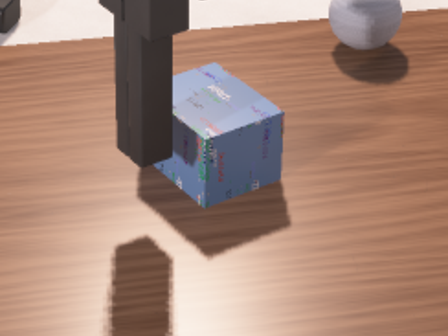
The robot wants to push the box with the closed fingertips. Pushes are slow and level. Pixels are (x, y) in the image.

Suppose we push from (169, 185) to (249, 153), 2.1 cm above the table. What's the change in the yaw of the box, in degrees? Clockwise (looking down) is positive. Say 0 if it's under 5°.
-43

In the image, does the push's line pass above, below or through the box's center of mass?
Below it

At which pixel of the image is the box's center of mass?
(210, 133)
